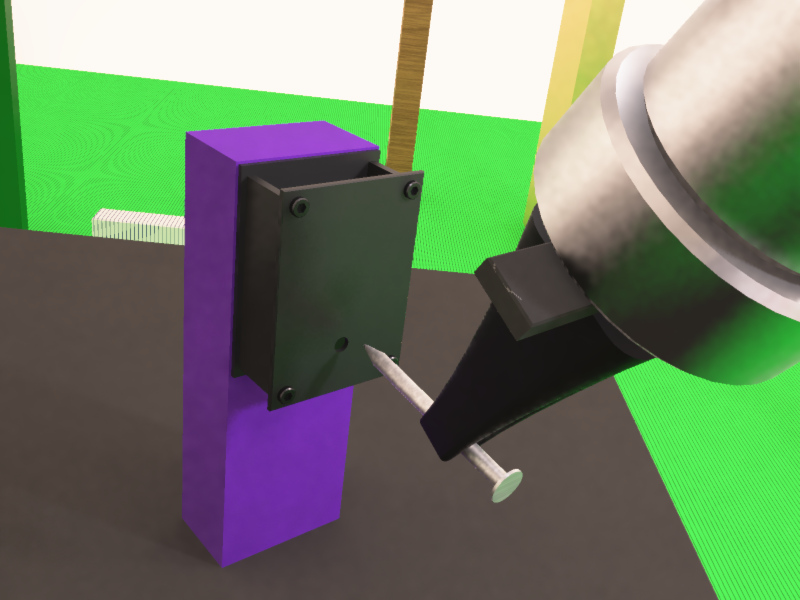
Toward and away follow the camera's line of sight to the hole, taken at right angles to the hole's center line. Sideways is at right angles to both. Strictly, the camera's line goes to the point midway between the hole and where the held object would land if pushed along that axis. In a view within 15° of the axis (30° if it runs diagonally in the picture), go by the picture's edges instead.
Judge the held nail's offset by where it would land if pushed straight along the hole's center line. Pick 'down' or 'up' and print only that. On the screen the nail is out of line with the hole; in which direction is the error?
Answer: up
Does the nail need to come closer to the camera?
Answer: Yes.
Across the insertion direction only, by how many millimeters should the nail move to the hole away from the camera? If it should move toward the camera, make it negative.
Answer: -1.1 mm
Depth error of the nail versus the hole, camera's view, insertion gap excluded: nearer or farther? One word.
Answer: farther
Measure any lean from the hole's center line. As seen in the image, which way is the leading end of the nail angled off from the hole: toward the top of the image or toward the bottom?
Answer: top
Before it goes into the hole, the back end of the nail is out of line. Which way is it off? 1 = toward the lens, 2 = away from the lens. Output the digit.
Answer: 2
